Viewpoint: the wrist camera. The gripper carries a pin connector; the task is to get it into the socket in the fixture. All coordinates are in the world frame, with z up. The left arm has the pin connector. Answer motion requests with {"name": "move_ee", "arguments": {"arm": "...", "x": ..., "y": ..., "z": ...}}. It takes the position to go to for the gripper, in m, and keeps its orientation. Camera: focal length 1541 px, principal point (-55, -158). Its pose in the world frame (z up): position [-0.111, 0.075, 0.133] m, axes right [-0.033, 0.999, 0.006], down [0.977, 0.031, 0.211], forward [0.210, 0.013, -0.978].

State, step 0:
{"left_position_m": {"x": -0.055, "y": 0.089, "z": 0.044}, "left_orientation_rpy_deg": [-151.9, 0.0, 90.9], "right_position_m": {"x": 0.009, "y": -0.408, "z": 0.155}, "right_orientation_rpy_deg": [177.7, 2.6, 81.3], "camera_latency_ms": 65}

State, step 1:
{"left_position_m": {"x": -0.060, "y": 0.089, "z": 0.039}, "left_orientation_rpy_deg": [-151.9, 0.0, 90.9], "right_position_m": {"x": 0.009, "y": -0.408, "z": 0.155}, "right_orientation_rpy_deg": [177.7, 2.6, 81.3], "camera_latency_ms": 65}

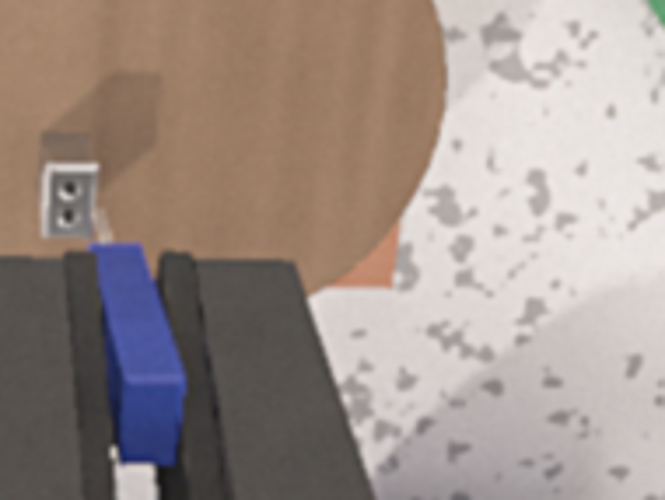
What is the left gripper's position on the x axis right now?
-0.060 m
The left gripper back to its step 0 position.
{"name": "move_ee", "arguments": {"arm": "left", "x": -0.055, "y": 0.089, "z": 0.044}}
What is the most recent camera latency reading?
65 ms
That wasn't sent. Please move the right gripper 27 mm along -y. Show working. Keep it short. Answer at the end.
Now at {"x": 0.009, "y": -0.408, "z": 0.155}
Move by {"x": 0.000, "y": -0.027, "z": 0.000}
x: 0.009 + 0.000 = 0.009
y: -0.408 - 0.027 = -0.435
z: 0.155 + 0.000 = 0.155
=> {"name": "move_ee", "arguments": {"arm": "right", "x": 0.009, "y": -0.435, "z": 0.155}}
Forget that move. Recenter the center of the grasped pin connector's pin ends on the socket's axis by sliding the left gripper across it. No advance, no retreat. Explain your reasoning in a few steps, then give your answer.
Now at {"x": -0.060, "y": 0.089, "z": 0.039}
Move by {"x": 0.005, "y": -0.001, "z": 0.000}
x: -0.060 + 0.005 = -0.055
y: 0.089 - 0.001 = 0.088
z: 0.039 + 0.000 = 0.039
=> {"name": "move_ee", "arguments": {"arm": "left", "x": -0.055, "y": 0.088, "z": 0.039}}
